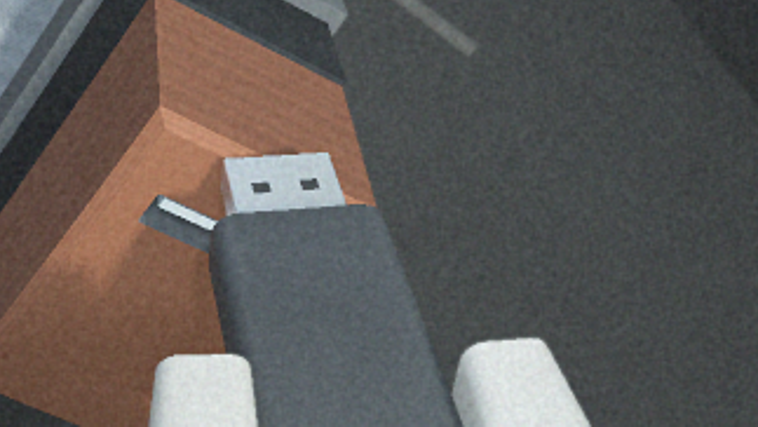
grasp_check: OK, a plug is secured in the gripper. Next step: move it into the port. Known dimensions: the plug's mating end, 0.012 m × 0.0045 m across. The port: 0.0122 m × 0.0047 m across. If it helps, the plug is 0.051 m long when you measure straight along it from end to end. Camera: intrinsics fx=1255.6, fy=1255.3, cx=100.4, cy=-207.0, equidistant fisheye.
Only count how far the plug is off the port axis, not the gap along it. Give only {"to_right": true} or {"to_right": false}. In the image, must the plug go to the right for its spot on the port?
{"to_right": false}

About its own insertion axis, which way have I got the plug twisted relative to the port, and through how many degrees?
Counterclockwise, through 30 degrees.

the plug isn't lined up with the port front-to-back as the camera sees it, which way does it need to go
back, away from the camera

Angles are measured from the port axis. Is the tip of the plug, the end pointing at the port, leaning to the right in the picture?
No

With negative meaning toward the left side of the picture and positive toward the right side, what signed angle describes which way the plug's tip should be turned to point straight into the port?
+4°

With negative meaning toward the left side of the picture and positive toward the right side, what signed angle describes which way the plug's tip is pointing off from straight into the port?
-4°

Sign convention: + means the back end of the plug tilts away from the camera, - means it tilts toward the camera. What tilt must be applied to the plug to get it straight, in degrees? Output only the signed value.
-4

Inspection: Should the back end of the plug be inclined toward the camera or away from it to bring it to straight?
The back end should be inclined 4° toward the camera.
